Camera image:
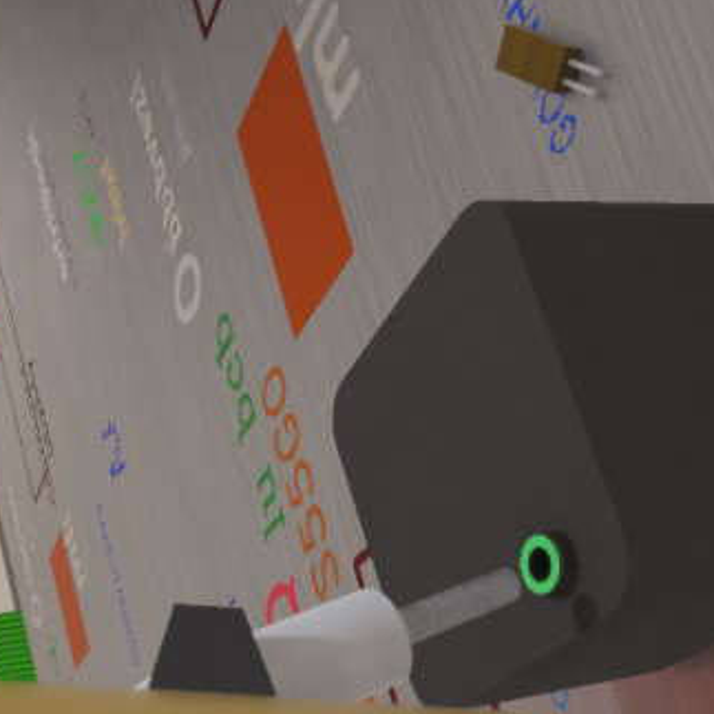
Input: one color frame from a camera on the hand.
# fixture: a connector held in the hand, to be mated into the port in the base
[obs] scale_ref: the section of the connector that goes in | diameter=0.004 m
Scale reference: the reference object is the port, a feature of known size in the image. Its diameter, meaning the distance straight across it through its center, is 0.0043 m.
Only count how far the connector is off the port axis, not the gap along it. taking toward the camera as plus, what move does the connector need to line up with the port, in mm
-3.1 mm
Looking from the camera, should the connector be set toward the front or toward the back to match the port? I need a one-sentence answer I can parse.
It should be set toward the back.
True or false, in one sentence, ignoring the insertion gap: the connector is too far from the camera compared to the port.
False, it is not too far from the camera.
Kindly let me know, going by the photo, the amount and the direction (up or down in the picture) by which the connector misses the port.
Down, 1.6 mm
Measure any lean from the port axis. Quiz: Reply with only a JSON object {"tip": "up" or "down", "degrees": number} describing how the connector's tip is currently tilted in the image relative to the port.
{"tip": "up", "degrees": 11}
